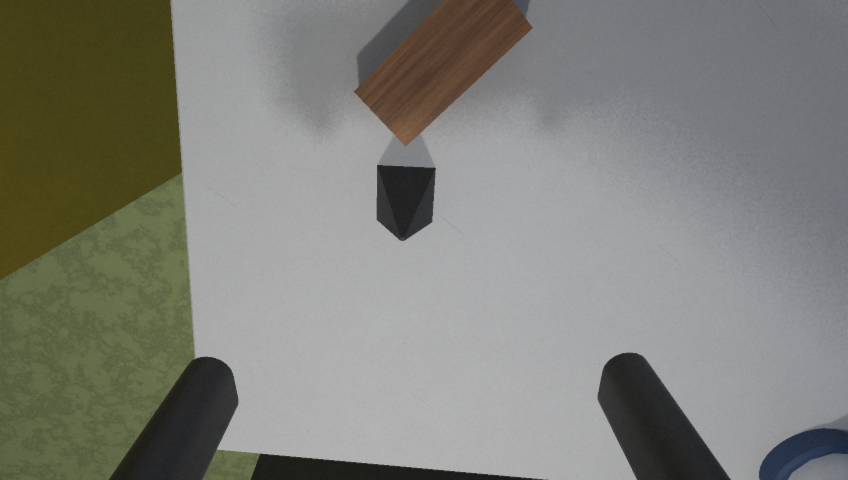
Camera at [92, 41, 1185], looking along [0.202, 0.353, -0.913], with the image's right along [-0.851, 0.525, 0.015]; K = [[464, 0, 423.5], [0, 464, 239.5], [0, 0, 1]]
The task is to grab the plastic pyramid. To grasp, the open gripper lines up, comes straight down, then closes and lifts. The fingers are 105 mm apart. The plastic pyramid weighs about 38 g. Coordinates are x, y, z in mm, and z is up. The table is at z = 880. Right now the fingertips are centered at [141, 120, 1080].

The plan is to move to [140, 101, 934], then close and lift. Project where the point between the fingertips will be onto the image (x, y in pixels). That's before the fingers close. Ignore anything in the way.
[400, 181]

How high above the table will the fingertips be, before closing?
54 mm

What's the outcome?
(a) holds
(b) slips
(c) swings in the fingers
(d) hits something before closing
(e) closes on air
e

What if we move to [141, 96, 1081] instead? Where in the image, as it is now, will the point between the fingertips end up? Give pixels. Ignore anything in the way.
[370, 327]
